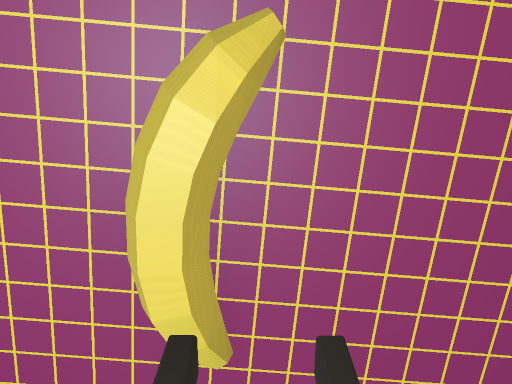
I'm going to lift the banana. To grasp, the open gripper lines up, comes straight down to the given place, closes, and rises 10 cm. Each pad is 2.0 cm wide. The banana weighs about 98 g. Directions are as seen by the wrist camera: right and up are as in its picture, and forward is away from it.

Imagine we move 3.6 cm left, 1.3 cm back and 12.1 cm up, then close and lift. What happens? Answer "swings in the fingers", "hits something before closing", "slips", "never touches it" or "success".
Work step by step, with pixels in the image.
Open fingertips: (98, 49) and (224, 49)
Their height above the table: 1.1 cm
Way in: a finger hits the banana at (226, 71).
Answer: hits something before closing
